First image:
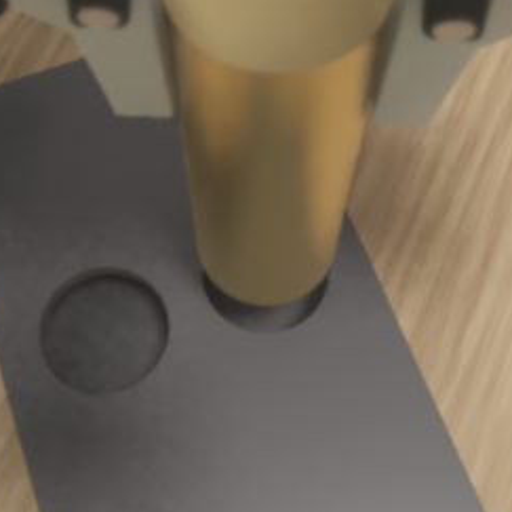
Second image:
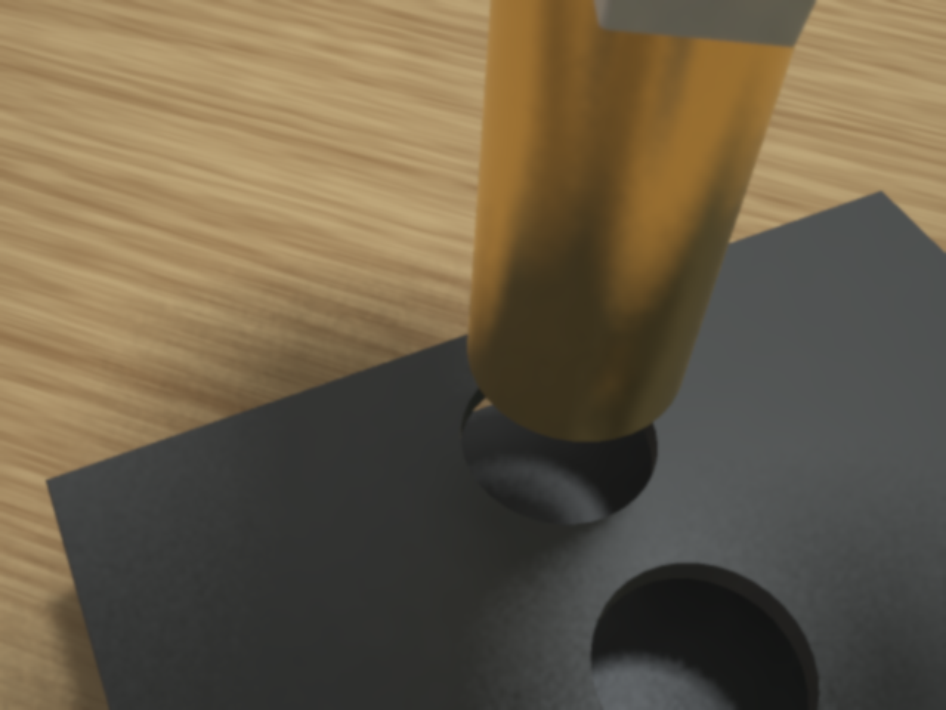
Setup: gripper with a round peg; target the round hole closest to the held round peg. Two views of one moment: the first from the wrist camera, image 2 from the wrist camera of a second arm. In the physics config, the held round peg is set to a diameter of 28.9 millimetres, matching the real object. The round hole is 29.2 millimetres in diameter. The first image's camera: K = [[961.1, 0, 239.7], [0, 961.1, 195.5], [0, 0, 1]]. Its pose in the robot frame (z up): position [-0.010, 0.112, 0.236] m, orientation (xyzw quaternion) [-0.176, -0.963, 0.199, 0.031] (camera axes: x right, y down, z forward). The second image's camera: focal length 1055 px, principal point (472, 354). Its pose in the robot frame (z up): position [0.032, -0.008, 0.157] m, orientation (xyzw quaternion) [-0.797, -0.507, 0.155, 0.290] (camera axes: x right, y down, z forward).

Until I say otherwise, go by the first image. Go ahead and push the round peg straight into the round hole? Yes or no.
Yes. It's lined up and straight, so guide it straight in.
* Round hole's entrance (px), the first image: (265, 270)
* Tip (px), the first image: (266, 239)
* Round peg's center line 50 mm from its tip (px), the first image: (271, 129)
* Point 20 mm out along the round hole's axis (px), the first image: (266, 240)
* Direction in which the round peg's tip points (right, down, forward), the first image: [0.01, 0.40, 0.92]
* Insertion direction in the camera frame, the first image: [0.01, 0.40, 0.92]
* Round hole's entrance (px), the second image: (559, 436)
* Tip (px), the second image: (575, 350)
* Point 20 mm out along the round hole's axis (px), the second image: (575, 352)
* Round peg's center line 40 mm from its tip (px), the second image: (623, 108)
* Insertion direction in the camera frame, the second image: [-0.05, 0.62, 0.78]
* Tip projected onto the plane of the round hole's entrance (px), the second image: (558, 436)
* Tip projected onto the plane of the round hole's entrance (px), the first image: (265, 270)

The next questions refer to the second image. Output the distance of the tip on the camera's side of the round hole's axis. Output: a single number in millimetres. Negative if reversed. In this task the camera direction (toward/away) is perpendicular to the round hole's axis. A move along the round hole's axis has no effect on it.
0.0
